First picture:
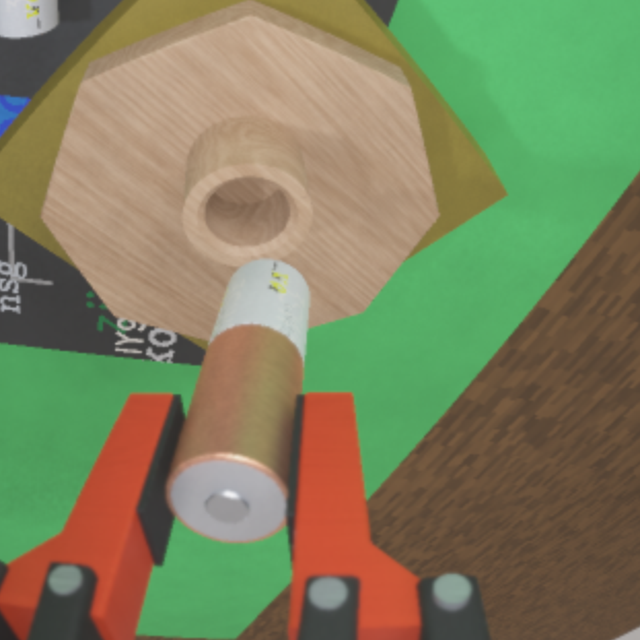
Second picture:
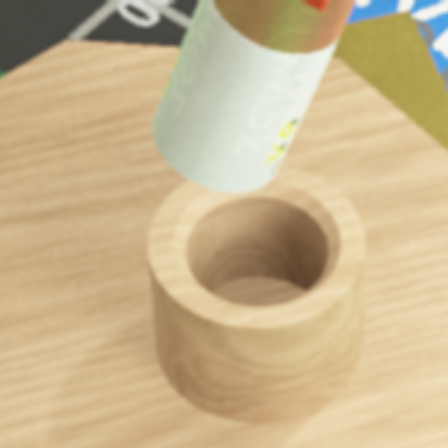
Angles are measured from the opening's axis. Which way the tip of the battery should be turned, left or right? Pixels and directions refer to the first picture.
It should be turned to the left.

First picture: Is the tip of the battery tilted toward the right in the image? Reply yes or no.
yes

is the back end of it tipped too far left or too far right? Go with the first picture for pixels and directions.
left

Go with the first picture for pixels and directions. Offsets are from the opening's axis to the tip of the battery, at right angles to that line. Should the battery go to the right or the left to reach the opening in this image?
The left

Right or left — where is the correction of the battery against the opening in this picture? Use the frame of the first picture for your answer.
Left

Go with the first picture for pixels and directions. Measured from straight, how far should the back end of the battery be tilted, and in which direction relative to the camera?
17°, away from the camera

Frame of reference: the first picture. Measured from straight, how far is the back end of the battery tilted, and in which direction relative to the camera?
17°, toward the camera

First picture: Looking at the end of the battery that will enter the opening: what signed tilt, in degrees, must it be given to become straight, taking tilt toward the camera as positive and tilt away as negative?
17°

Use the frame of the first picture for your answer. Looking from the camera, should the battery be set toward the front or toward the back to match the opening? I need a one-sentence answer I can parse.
It should be set toward the front.

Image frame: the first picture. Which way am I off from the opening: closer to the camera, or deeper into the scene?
Deeper into the scene.
